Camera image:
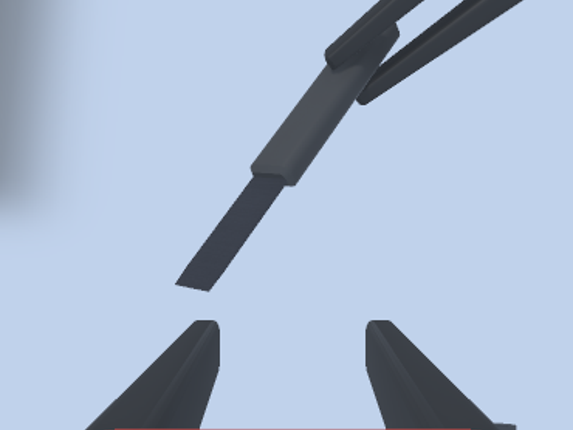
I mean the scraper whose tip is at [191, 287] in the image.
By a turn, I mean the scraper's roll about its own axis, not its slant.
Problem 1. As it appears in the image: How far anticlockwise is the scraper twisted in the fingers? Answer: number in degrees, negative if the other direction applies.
-17

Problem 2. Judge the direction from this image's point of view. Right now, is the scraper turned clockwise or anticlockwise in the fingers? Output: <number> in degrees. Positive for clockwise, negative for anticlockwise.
+17

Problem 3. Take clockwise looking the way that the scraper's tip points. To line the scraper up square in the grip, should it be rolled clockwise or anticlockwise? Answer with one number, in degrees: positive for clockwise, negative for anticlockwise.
+17
